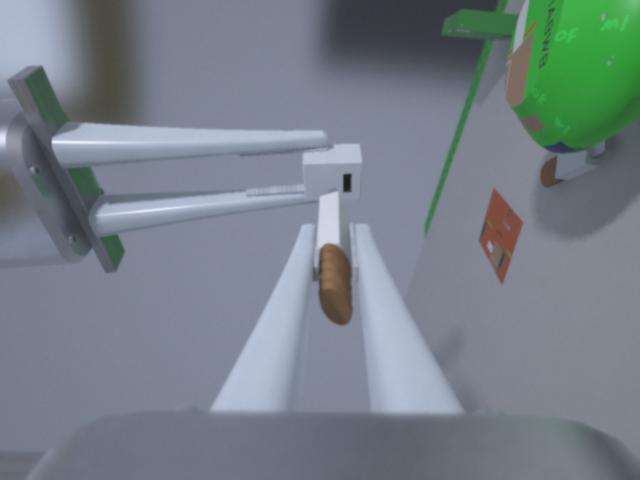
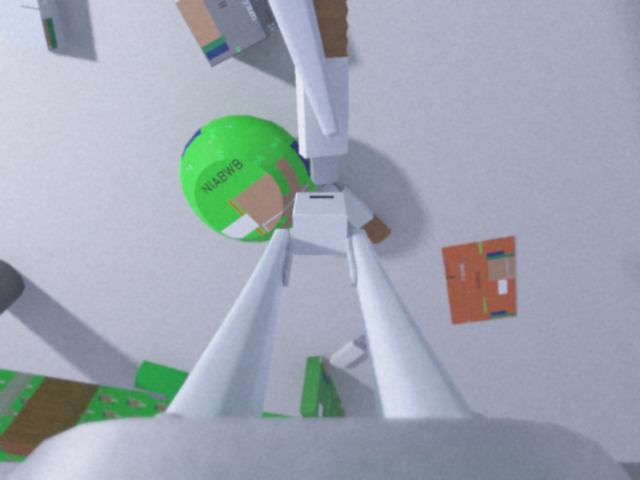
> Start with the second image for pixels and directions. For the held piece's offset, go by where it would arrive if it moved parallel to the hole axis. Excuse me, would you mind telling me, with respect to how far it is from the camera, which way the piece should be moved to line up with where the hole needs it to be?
Farther from the camera
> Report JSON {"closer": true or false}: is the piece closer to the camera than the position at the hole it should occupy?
{"closer": true}
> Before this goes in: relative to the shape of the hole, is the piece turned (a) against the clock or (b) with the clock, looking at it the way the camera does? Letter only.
a
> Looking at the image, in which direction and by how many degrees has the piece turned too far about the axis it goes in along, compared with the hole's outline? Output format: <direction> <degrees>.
counterclockwise 18
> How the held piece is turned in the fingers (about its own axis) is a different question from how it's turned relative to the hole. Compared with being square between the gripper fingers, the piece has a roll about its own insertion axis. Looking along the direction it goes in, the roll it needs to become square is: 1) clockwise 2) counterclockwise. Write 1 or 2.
1
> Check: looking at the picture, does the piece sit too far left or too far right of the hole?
Too far right
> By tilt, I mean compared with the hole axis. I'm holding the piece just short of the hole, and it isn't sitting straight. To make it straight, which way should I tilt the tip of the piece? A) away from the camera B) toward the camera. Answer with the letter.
B
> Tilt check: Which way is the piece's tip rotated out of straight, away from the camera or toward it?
The tip is rotated 2° away from the camera.
